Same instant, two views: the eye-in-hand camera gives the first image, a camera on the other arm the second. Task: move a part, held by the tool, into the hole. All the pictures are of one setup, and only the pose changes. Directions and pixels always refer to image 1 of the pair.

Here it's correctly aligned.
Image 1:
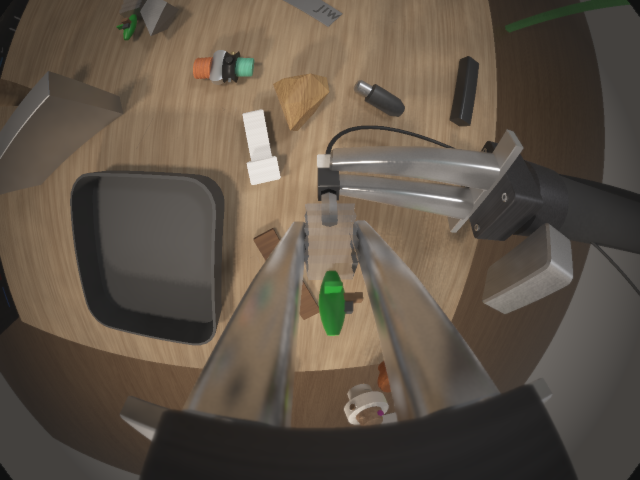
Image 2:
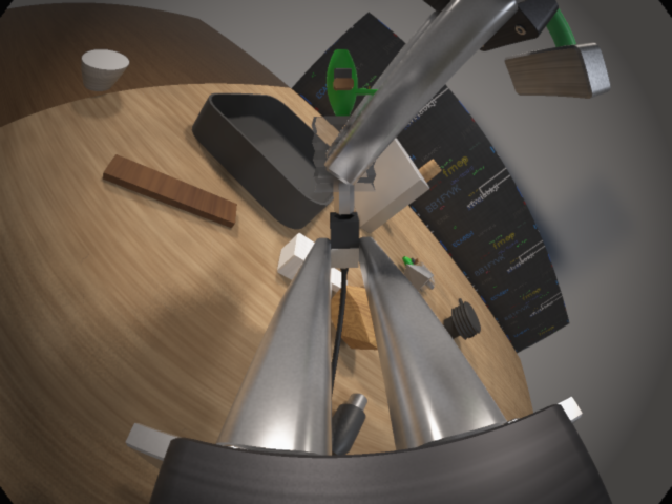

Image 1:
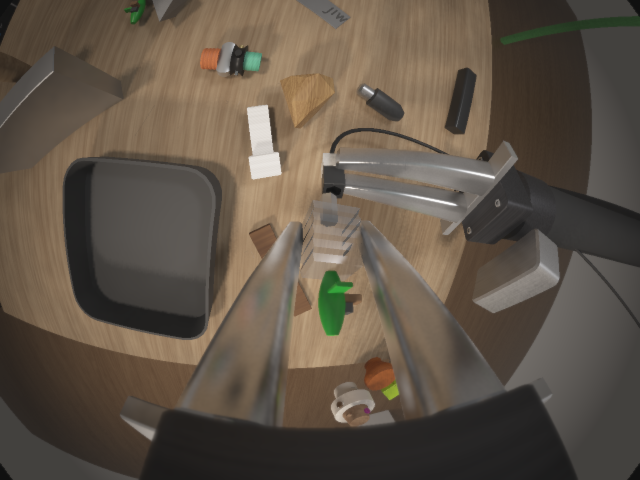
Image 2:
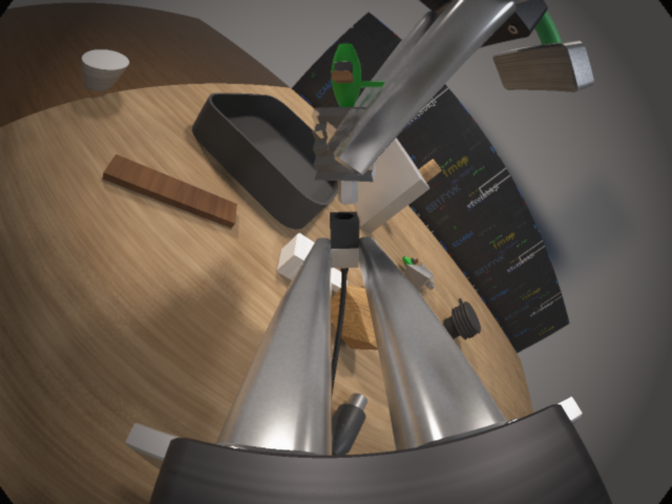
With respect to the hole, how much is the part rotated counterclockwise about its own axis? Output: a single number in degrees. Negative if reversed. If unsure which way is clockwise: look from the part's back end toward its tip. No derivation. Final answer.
-12

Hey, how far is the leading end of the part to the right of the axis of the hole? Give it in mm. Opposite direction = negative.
-3

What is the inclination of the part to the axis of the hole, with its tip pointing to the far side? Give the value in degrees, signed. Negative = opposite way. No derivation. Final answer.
0

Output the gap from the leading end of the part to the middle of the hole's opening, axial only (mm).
6
